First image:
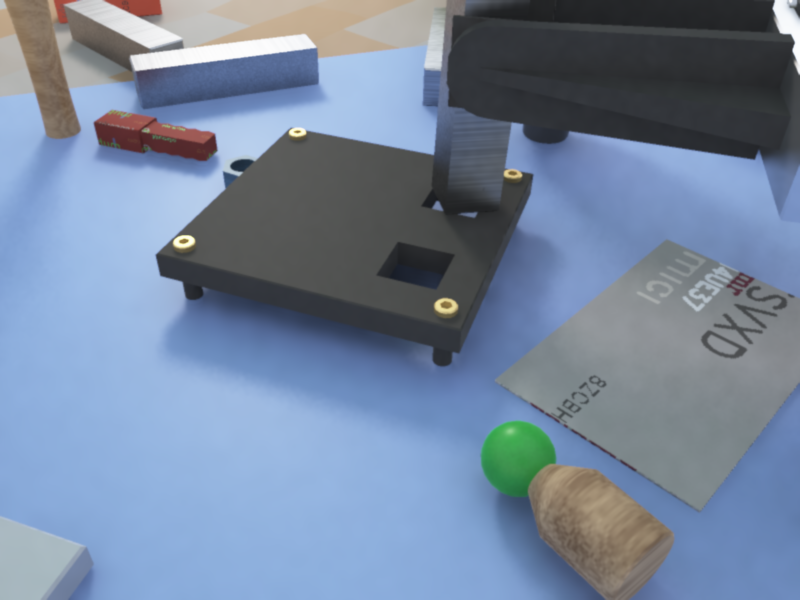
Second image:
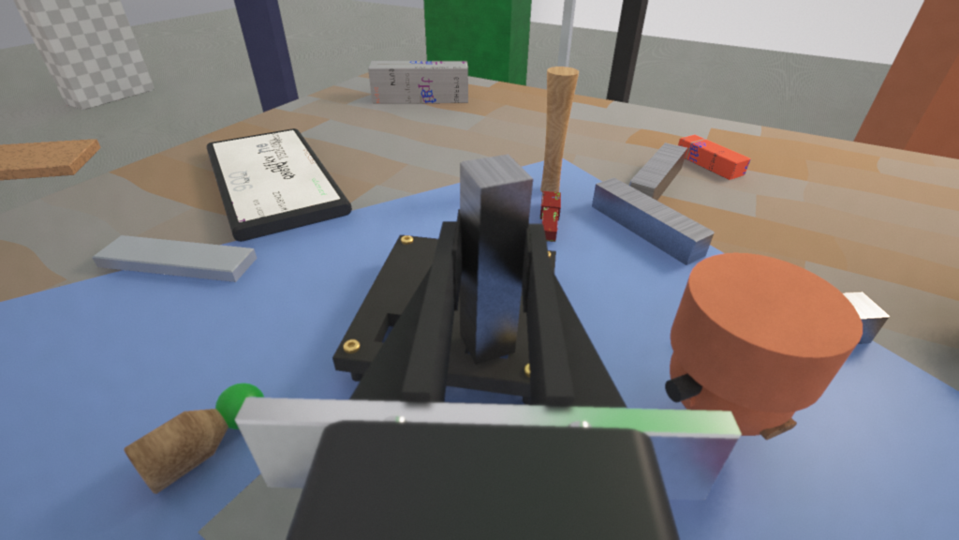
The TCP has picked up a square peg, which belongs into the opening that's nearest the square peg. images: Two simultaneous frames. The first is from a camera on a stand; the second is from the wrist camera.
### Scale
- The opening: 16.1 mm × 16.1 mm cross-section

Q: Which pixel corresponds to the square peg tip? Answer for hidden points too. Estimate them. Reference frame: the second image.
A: [486, 344]

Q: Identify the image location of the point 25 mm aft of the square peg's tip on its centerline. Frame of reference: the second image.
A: [489, 295]

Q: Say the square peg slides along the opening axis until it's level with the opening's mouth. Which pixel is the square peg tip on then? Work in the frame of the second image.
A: [486, 345]

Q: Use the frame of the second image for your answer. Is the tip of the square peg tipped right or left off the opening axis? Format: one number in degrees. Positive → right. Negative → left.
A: -1

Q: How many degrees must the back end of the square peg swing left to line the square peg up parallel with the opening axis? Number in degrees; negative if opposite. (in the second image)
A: +1

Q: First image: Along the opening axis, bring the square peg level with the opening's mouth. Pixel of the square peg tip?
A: [464, 200]

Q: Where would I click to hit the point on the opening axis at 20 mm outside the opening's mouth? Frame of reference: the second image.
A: [490, 301]

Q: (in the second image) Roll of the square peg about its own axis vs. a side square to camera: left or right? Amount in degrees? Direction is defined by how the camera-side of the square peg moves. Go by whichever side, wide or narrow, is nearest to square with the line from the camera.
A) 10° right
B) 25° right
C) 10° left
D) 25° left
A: B

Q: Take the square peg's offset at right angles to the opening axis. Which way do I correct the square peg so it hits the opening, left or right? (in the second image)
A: right

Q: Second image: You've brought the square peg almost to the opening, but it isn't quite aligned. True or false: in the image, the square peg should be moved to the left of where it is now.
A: False

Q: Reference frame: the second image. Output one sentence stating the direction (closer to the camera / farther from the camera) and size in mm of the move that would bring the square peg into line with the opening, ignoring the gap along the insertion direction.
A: Move it 3 mm farther from the camera.

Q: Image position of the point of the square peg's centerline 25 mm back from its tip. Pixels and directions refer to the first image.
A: [473, 119]

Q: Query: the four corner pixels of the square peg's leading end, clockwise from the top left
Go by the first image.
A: [433, 188], [480, 185], [495, 211], [446, 214]

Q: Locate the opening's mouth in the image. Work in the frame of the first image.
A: [455, 198]

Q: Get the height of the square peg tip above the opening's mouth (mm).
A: 0

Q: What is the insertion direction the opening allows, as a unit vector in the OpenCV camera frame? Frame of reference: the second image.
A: [-0.02, 0.80, 0.60]

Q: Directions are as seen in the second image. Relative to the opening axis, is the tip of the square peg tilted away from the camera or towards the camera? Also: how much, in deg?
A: 1° away

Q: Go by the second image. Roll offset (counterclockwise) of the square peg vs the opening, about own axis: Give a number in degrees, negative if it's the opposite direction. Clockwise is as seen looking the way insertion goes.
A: +32

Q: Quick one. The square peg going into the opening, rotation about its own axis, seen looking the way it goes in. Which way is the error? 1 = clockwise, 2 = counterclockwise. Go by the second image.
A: 2

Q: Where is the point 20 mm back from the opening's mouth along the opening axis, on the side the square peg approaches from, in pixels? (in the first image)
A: [460, 135]

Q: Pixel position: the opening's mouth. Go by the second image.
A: [489, 340]

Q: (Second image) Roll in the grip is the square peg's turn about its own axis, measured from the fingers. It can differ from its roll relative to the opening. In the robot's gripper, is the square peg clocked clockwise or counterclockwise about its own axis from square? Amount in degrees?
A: 24° counterclockwise

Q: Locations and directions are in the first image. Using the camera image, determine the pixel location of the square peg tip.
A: [464, 199]

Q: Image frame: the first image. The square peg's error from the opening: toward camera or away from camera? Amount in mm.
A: Toward camera, 1 mm.

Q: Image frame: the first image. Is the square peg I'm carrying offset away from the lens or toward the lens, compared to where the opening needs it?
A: It's offset toward the lens.
